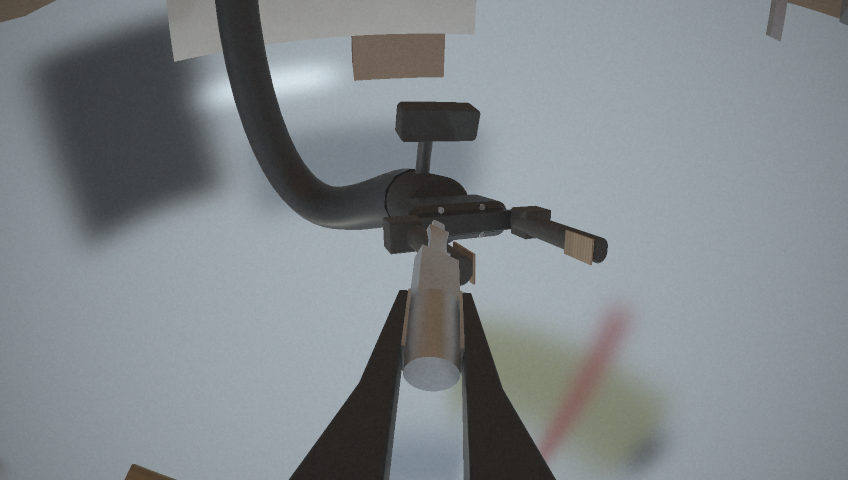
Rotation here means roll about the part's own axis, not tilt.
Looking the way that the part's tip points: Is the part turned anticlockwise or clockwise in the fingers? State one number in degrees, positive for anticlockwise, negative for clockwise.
-26

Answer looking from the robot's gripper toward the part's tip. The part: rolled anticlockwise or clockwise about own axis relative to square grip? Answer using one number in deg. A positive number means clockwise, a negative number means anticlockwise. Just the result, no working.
26
